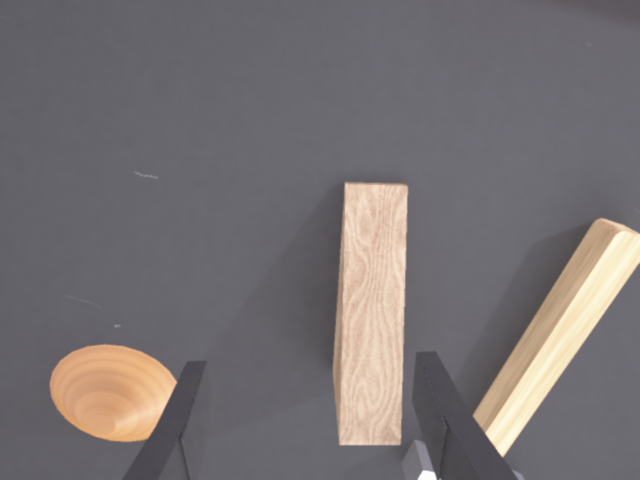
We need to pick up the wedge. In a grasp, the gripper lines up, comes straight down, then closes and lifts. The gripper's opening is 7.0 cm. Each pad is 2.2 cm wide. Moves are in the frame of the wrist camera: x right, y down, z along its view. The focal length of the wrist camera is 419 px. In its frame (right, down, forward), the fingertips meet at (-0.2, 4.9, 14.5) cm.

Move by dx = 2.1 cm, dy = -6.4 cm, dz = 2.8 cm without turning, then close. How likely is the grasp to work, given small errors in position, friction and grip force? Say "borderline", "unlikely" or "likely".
unlikely
